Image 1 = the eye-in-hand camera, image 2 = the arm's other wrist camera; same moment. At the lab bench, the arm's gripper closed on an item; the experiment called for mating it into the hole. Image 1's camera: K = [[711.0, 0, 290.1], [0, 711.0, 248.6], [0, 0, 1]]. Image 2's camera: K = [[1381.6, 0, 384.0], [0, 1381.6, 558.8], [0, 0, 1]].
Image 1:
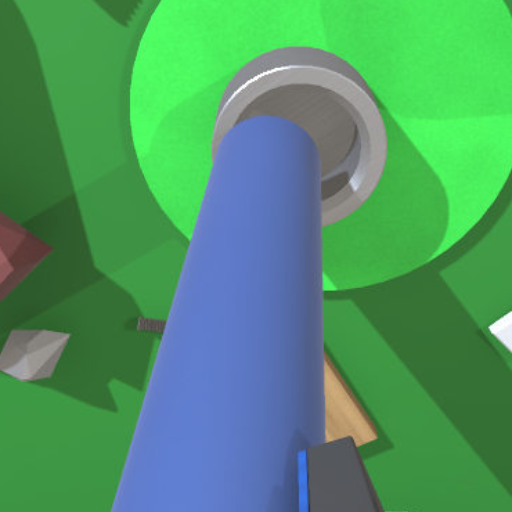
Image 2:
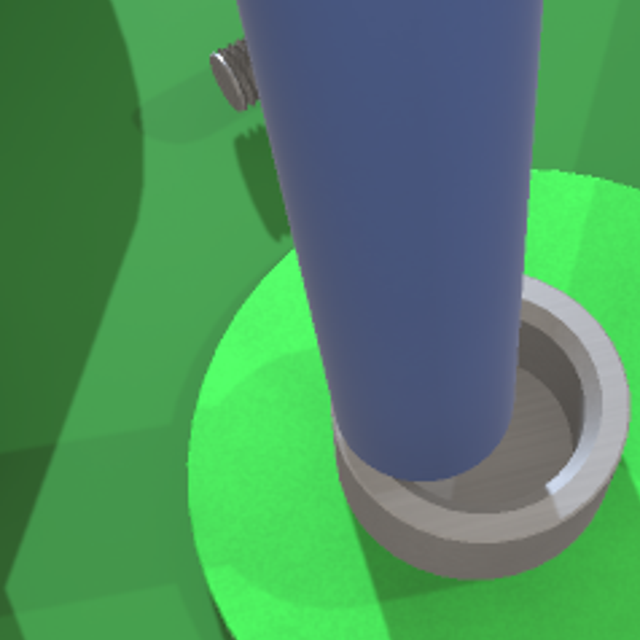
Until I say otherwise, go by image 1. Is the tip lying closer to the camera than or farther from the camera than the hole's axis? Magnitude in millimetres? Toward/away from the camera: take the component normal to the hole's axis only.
2.4 mm farther
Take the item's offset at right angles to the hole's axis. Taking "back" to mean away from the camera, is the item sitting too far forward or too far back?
too far back
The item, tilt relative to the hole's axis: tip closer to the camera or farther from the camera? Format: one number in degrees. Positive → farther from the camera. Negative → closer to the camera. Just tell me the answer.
-1
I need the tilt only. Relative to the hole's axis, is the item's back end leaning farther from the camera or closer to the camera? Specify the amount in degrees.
1° farther
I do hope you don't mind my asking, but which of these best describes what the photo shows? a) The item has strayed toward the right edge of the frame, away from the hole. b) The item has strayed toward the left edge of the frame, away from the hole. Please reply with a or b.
b
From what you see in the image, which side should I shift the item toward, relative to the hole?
The right
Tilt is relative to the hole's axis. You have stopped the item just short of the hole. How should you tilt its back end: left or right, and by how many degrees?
Right, 3°
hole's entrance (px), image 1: (299, 153)
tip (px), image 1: (268, 165)
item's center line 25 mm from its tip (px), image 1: (260, 218)
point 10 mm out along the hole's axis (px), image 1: (301, 171)
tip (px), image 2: (423, 397)
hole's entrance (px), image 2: (480, 399)
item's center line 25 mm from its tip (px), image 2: (416, 308)
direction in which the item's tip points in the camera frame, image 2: [0.06, 0.30, 0.95]
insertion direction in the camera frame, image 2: [0.00, 0.30, 0.95]
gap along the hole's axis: 0.8 mm
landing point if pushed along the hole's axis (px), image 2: (423, 399)
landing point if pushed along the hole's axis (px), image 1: (268, 164)
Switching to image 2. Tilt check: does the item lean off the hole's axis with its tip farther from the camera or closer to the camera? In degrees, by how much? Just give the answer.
1° farther
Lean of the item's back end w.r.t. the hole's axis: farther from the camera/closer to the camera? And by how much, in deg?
1° closer
